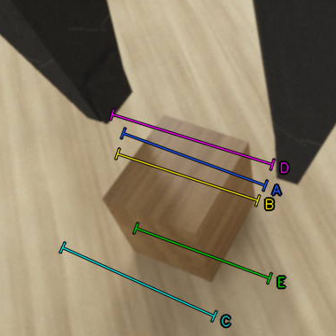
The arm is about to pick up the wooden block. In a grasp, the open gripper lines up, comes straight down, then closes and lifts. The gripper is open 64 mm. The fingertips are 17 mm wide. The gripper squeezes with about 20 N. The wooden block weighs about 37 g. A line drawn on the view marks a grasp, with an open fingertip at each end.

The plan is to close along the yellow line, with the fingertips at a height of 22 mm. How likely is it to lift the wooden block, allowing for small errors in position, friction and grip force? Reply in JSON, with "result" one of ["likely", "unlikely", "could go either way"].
{"result": "likely"}
